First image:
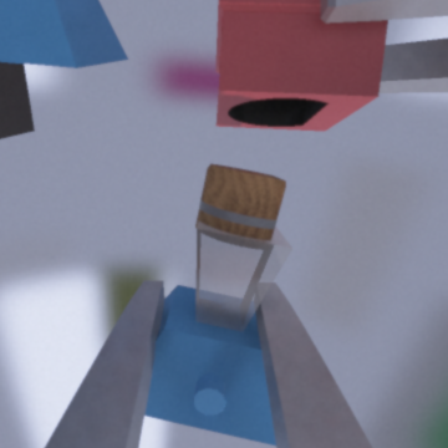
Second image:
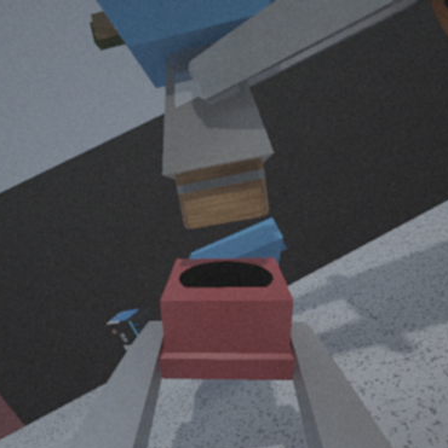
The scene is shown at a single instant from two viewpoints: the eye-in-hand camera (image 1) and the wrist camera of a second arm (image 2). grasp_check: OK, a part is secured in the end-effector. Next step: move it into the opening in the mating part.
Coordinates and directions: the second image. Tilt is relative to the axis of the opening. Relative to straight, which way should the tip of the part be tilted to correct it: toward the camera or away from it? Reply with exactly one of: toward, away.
away

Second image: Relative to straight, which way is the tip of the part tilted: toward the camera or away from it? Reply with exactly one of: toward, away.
toward

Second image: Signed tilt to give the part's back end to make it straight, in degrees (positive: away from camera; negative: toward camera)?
-8°

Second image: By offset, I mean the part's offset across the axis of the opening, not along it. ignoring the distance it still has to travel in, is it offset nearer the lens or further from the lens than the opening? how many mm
further from the lens, 7 mm

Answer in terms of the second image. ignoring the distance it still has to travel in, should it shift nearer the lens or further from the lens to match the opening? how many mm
nearer the lens, 7 mm

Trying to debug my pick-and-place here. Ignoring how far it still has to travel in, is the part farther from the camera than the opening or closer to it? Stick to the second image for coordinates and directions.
Farther

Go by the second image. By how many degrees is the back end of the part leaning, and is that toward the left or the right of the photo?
9°, toward the left.

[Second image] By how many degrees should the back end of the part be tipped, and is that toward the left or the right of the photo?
9°, toward the right.

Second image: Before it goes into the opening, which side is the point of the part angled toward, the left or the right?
It's angled toward the right.
